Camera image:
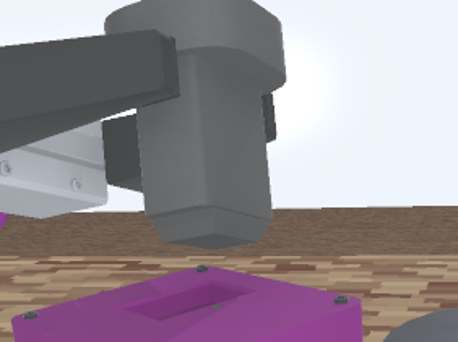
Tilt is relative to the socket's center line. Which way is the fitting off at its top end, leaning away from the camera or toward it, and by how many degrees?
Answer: Away from the camera, 21.0°

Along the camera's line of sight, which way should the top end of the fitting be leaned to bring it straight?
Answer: Toward the camera

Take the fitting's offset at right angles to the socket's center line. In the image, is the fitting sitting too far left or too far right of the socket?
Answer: Right

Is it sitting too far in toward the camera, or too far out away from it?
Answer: Too far out away from it

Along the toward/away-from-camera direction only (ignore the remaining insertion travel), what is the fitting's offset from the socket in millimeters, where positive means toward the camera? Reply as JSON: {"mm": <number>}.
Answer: {"mm": -7.2}

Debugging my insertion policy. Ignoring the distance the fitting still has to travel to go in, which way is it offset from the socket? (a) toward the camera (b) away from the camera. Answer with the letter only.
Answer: b
